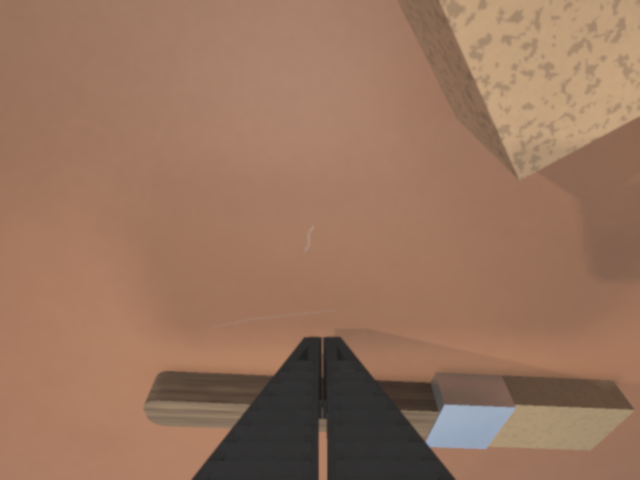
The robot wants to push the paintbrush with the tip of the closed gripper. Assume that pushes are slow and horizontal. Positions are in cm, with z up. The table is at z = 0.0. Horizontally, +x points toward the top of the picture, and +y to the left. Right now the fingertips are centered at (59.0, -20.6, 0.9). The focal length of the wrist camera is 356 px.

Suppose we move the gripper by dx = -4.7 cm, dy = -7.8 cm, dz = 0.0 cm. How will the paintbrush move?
It slides, and turns clockwise by about 20° (seen from above).

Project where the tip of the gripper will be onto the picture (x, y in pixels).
(517, 422)

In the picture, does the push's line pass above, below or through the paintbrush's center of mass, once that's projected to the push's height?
Above it
